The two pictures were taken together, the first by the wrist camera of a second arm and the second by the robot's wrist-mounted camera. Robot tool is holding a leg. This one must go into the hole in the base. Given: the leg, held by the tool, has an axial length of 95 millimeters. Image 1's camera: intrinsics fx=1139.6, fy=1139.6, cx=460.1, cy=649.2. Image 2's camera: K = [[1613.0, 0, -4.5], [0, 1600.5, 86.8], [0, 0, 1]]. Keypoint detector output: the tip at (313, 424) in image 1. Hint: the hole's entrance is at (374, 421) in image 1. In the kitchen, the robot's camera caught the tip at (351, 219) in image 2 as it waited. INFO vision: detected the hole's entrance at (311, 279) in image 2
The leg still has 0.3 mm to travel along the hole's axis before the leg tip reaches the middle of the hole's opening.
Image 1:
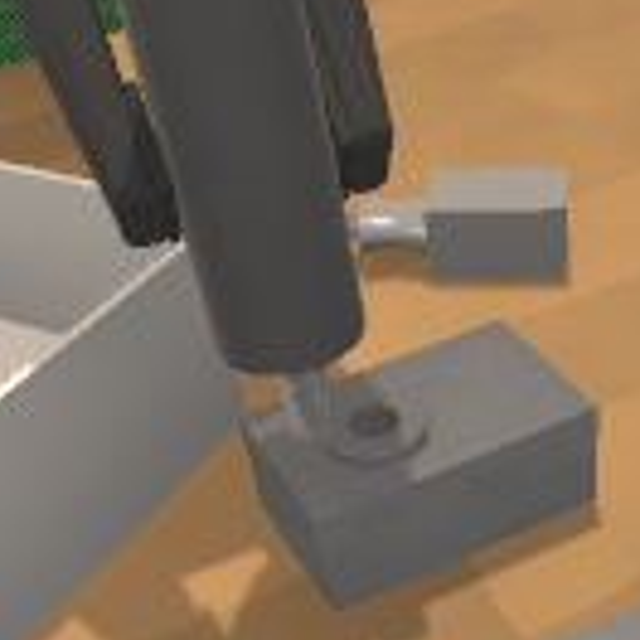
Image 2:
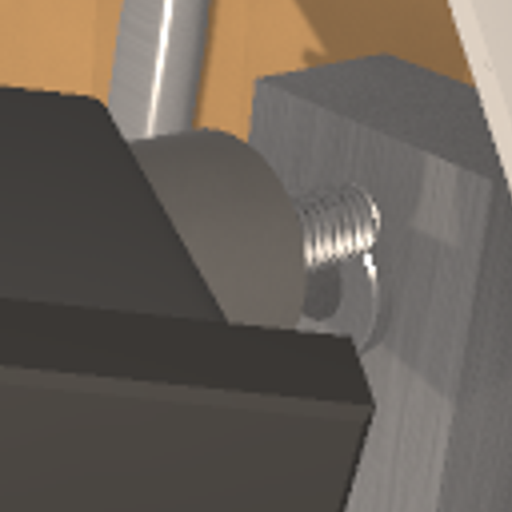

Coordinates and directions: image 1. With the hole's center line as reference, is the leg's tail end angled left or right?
left

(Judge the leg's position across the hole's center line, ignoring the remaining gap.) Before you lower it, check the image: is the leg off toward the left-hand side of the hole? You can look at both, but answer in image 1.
Yes

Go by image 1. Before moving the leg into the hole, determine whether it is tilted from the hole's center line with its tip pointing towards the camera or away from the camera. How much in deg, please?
away, 1°
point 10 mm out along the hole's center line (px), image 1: (367, 378)
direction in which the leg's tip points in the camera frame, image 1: [0.10, 0.65, 0.76]
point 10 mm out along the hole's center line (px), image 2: (251, 297)
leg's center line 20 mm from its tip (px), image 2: (226, 247)
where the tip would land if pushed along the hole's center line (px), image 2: (353, 218)
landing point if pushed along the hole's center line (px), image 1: (314, 426)
